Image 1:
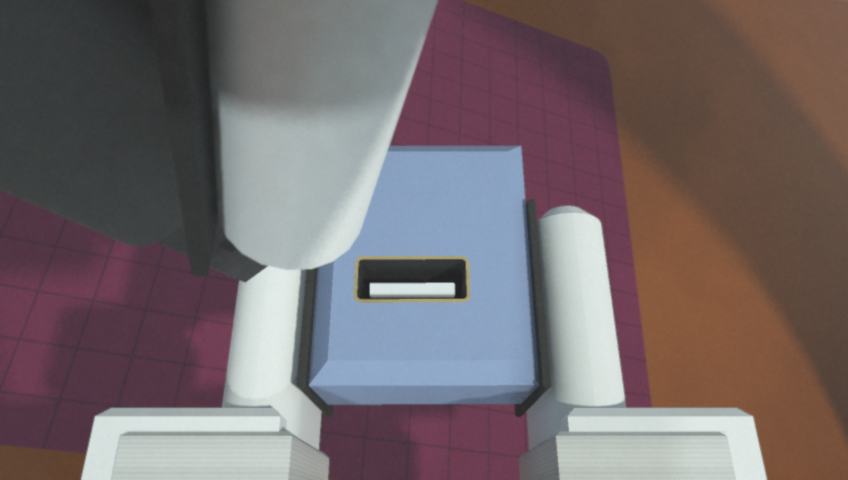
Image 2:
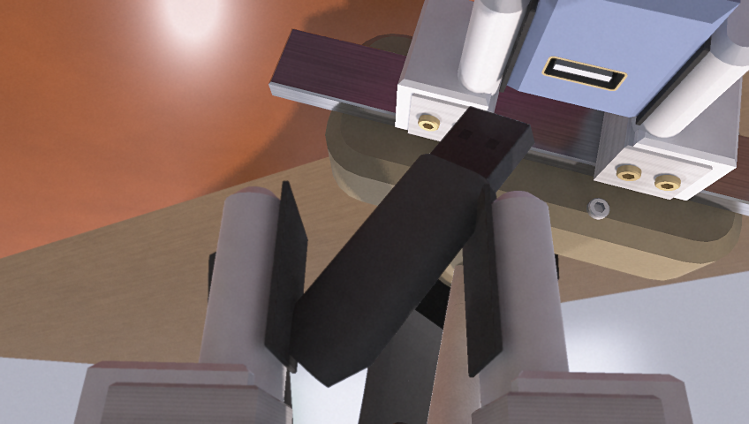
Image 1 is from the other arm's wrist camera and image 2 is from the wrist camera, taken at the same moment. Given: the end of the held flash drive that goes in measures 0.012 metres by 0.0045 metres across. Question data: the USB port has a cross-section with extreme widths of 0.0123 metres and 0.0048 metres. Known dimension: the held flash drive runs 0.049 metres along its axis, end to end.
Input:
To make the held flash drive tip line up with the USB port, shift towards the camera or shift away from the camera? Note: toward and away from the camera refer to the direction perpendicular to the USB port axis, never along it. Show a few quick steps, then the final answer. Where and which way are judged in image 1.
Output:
Image 1: tip at [288, 229], USB port at [412, 279]
Image 2: tip at [502, 123], USB port at [583, 73]
Let g be the gap along the axis, d the offset away from image 1's camera, and s the offset to the right in image 1
s ≈ -10.8 mm
In image 1 it looks 5.2 mm out along the axis: 0.34 g + 0.91 d + 0.22 s = 5.2
In image 2 it looks 8.9 mm out along the axis: 0.81 g - 0.59 d - 0.03 s = 8.9
Solving: g = 13.1 mm, d = 3.4 mm
Final answer: towards
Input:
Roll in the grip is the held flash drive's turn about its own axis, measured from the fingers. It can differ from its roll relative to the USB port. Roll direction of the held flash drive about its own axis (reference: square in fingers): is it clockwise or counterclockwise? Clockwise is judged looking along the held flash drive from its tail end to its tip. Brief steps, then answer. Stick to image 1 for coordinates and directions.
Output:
Across its tip, its midline runs from [238, 266] to [339, 192]
Square in the fingers, that would run from [236, 239] to [344, 220]
So it's rolled about 29° counterclockwise
Final answer: counterclockwise
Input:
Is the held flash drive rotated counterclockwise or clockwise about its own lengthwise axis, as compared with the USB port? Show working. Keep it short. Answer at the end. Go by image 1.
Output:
Across its tip, its midline runs from [238, 266] to [339, 192]
Matched to the USB port, that would run from [236, 239] to [344, 219]
So it's rolled about 28° counterclockwise
Final answer: counterclockwise
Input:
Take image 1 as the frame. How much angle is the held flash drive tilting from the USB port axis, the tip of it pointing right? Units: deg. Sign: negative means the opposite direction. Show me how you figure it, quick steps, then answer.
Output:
Tip at [288, 229]
20 mm back along its center line: [110, 116]
If it were straight, that would be at [222, 97]
The difference has a component of 120.8 px left
At about 16.21 px/mm, that's 120.8 / 16.21 = 7.5 mm
Its tail end leans asin(7.5 / 20) = 22° that way, so its tip points right
Final answer: +22
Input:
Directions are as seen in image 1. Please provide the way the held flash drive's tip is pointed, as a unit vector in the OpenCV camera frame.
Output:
[0.38, 0.35, 0.85]
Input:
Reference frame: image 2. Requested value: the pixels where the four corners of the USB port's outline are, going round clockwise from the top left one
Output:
[551, 57], [626, 74], [613, 90], [543, 73]
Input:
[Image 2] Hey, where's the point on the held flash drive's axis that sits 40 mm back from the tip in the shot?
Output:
[346, 315]
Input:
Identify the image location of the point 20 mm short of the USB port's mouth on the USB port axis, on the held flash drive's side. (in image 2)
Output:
[563, 178]
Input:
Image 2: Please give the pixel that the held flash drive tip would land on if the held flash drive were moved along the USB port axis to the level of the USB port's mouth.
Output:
[517, 58]
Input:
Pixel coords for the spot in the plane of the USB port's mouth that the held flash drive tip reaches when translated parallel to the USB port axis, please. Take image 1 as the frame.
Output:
[312, 277]
